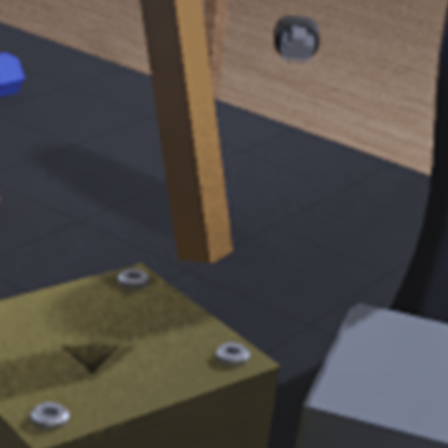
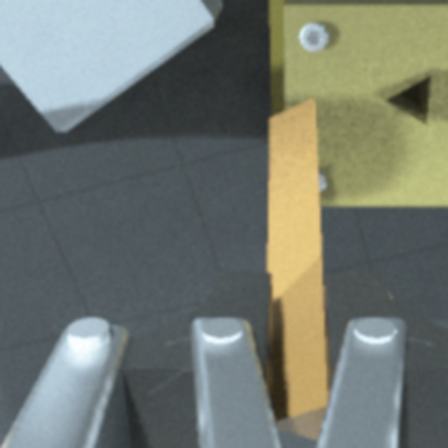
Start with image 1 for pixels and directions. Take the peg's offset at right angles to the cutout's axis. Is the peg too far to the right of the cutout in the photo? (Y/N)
Y
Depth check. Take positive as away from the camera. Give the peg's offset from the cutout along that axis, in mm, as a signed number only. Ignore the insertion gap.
+13
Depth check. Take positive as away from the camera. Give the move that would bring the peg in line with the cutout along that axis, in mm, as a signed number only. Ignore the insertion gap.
-13
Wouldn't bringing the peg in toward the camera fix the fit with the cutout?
Yes
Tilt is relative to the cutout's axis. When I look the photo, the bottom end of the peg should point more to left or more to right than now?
left
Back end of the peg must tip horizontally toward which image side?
Right
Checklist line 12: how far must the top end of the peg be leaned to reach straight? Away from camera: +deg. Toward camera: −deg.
-17°
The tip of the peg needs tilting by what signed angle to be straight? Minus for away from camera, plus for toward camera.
-17°
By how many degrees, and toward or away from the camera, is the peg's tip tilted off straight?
17 degrees, toward the camera.
